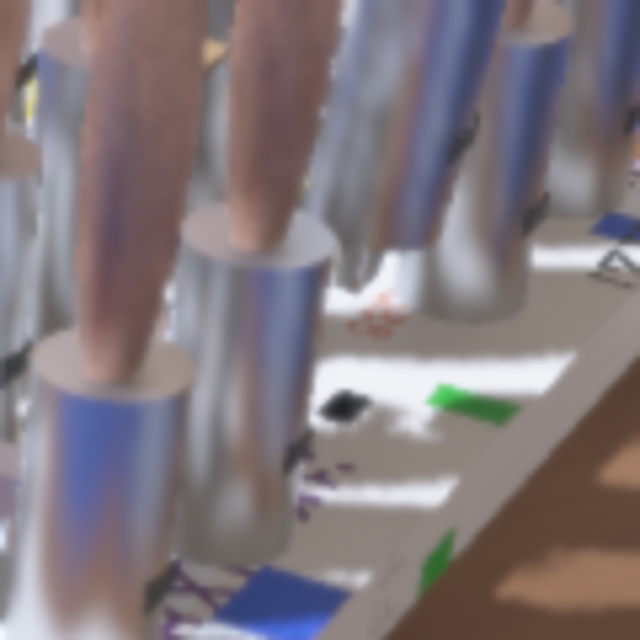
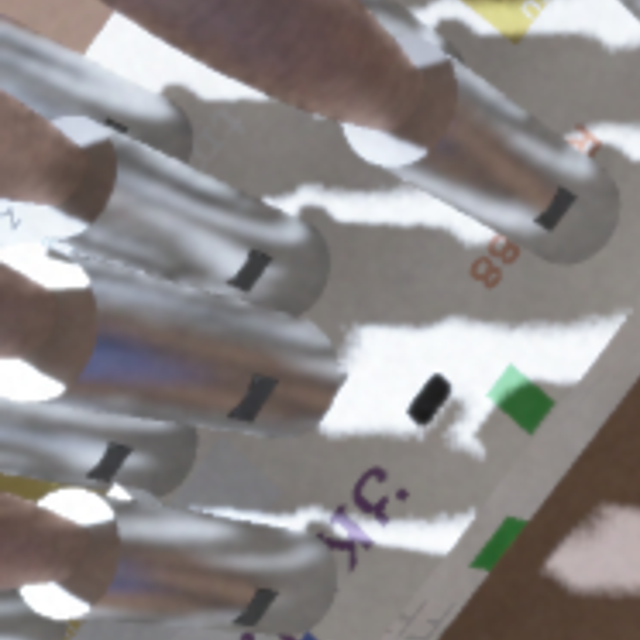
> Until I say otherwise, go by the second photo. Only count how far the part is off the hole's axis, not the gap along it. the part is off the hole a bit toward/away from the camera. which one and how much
away, 1 mm
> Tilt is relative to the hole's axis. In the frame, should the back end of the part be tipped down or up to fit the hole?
up
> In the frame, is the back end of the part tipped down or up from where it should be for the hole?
down
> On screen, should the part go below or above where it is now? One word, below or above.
above
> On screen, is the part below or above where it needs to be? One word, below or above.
below
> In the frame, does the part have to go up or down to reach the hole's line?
It has to go up in the frame.
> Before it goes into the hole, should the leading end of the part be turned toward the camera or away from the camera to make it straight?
toward
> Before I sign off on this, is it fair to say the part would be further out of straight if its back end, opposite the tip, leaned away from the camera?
No
